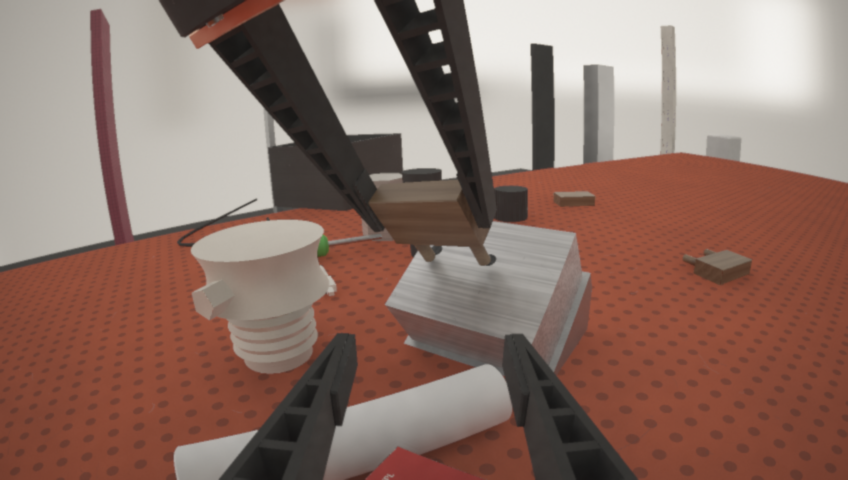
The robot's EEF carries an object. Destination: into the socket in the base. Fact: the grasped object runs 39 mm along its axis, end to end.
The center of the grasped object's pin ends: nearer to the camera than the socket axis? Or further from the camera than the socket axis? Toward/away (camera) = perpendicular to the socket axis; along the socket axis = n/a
nearer
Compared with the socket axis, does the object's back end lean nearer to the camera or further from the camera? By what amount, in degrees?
further, 3 degrees
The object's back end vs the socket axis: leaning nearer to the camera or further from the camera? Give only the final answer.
further
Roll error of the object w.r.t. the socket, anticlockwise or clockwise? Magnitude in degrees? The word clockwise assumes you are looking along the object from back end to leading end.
anticlockwise, 4 degrees
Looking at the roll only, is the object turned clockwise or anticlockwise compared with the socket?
anticlockwise
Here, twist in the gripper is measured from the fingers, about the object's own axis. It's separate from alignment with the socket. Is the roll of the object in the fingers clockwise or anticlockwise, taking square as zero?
clockwise
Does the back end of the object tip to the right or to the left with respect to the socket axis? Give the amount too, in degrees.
left, 4 degrees
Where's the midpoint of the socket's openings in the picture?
x=461, y=254
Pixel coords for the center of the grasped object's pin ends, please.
x=456, y=260
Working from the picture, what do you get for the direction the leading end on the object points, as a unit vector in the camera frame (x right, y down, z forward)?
[0.43, 0.65, 0.62]
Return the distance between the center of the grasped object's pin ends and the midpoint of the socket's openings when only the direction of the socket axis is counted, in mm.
2.7 mm
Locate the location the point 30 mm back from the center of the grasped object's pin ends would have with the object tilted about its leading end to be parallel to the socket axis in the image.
x=431, y=209
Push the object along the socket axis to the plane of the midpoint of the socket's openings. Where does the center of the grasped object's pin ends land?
x=458, y=263
